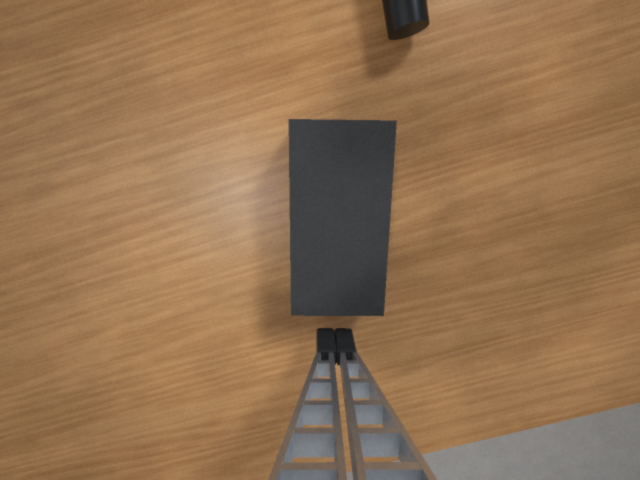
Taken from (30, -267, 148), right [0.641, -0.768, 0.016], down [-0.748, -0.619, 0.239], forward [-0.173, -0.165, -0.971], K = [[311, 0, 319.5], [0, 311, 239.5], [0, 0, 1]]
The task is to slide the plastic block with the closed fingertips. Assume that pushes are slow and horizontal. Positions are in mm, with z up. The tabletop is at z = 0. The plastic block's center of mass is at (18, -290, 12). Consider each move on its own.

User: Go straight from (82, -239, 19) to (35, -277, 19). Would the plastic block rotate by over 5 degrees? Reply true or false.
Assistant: false

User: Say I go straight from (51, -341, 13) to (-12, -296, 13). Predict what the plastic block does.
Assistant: It slides, and turns clockwise by about 45° (seen from above).

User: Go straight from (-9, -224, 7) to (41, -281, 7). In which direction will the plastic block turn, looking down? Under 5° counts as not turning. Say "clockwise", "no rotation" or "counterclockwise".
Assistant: clockwise

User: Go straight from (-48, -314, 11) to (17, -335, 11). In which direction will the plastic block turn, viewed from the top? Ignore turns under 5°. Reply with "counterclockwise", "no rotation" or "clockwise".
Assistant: counterclockwise

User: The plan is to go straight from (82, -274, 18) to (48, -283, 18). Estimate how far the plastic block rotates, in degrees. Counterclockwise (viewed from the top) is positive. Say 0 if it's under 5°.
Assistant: 0

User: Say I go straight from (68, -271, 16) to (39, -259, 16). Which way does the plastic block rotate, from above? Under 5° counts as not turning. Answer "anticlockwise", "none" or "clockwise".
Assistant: anticlockwise

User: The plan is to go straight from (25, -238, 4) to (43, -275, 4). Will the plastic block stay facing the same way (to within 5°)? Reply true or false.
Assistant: false

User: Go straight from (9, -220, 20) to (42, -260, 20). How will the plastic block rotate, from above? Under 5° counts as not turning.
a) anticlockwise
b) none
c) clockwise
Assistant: c

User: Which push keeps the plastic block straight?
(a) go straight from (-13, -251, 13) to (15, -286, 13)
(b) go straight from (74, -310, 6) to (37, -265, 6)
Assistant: (a)

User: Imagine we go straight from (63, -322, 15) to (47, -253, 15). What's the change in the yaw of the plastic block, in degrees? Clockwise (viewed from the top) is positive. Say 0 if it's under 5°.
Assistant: -36

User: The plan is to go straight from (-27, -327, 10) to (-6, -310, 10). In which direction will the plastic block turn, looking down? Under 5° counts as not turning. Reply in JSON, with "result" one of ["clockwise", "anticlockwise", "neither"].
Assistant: {"result": "neither"}
